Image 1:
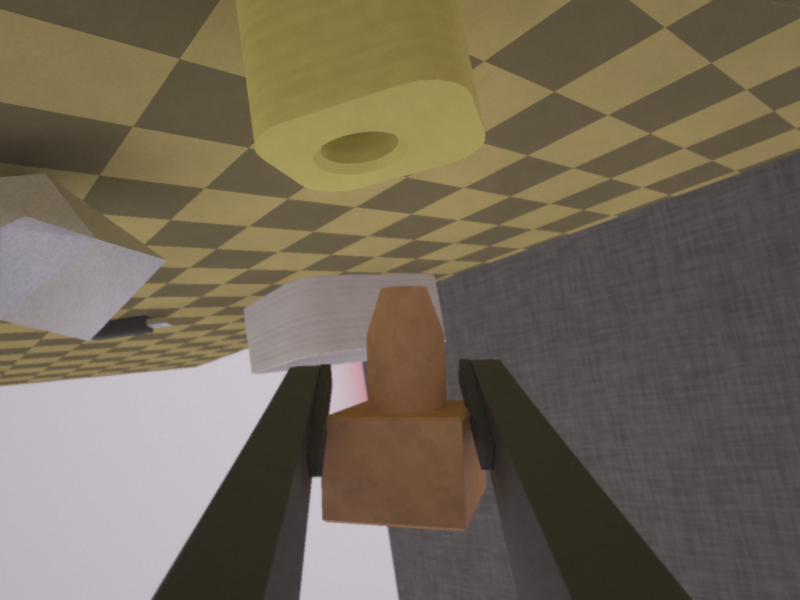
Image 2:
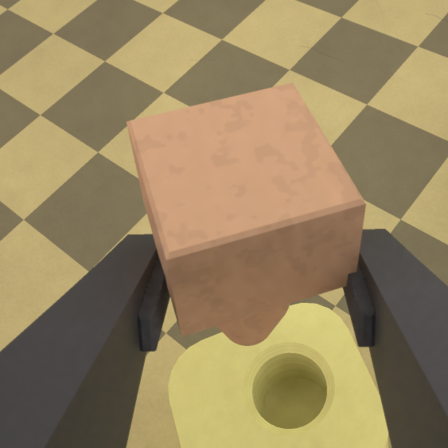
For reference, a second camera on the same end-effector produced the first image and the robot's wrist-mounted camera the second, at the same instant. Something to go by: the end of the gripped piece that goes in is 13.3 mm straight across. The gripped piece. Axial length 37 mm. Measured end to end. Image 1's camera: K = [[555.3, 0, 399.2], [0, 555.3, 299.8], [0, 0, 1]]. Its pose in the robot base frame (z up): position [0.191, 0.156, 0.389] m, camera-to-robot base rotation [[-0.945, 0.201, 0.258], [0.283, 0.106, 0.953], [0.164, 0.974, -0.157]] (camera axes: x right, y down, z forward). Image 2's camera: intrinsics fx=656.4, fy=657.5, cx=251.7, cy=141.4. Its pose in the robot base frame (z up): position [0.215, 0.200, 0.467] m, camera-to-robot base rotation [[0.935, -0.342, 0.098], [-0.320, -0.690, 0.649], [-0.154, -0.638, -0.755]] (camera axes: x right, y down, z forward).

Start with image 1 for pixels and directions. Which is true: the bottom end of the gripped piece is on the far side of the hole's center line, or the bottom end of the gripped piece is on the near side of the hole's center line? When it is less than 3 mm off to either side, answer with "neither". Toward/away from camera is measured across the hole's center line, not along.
neither

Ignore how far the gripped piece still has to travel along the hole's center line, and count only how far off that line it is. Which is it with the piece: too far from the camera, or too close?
Too far from the camera, 1.6 mm.

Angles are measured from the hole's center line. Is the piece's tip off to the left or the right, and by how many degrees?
The right, 8°

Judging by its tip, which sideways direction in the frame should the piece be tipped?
Left

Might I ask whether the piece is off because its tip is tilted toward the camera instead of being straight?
Yes

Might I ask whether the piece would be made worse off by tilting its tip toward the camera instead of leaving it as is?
Yes

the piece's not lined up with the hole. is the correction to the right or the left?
to the left

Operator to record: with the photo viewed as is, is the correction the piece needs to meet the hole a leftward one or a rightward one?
Leftward
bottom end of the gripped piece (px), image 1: (403, 288)
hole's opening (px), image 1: (361, 154)
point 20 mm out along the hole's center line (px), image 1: (378, 263)
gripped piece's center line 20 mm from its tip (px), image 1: (407, 405)
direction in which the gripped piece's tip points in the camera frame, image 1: [-0.03, -1.00, 0.06]
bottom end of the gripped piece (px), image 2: (247, 322)
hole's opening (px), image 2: (288, 386)
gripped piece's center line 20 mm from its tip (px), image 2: (242, 244)
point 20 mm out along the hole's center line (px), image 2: (274, 341)
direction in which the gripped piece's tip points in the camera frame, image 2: [0.03, 0.72, 0.69]
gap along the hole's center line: 0.0246 m
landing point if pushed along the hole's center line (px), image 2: (269, 380)
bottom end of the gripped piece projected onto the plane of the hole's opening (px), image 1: (380, 155)
